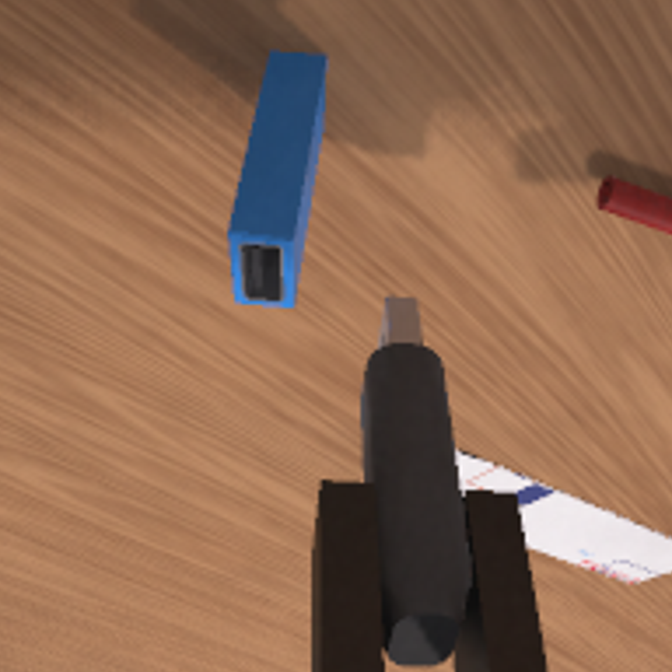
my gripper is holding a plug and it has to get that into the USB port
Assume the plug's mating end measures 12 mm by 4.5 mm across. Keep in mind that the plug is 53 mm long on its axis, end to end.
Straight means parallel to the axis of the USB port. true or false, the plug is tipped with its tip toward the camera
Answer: false

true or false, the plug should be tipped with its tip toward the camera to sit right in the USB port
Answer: true

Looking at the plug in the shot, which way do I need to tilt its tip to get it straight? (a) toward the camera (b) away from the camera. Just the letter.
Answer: a

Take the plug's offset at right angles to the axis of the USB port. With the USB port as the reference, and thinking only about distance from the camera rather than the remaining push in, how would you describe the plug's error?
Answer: Further from the camera than the target

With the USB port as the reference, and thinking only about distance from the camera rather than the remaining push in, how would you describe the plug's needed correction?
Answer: Closer to the camera

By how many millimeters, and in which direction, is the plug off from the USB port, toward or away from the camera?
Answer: 3.4 mm away from the camera

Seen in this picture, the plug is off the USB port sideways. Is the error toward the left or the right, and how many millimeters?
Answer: Toward the right, 19.8 mm

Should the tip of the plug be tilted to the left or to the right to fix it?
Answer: The tip should be tilted to the right.

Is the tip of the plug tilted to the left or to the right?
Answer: The tip is tilted to the left.
